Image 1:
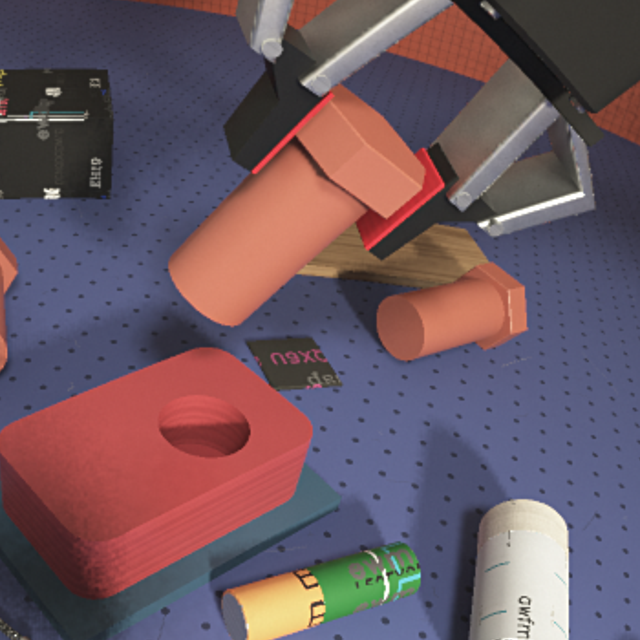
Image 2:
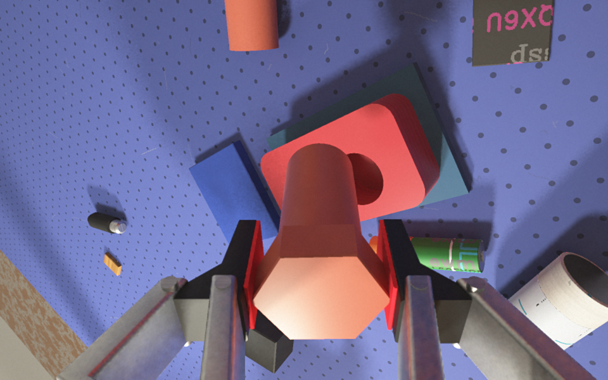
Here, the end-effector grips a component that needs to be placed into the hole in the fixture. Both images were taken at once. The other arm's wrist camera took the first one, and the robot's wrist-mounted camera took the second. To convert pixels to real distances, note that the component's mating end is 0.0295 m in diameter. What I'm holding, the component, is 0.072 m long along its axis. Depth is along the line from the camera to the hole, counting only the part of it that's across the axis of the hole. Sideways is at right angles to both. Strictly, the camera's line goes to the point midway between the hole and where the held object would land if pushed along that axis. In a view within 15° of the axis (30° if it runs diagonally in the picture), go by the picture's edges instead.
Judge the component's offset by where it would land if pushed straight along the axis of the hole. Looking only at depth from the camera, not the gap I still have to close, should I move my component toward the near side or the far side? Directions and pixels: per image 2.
Toward the far side.
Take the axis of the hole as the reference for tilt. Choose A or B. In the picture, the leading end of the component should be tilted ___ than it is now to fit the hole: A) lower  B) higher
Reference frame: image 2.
A
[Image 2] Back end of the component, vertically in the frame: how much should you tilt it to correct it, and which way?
27°, up
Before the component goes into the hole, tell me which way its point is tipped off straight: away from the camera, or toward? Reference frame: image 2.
Away
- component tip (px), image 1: (208, 287)
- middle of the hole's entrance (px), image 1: (204, 425)
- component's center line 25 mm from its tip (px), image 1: (261, 235)
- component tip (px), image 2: (319, 172)
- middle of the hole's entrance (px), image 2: (357, 179)
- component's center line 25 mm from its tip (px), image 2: (319, 206)
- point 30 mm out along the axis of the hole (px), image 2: (330, 200)
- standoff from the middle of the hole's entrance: 40.7 mm
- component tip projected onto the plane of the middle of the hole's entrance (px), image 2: (358, 146)
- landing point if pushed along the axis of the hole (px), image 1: (193, 388)
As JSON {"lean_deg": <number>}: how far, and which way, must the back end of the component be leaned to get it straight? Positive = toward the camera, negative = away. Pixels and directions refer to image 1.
{"lean_deg": -2}
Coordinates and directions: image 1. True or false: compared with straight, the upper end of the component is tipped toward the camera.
True
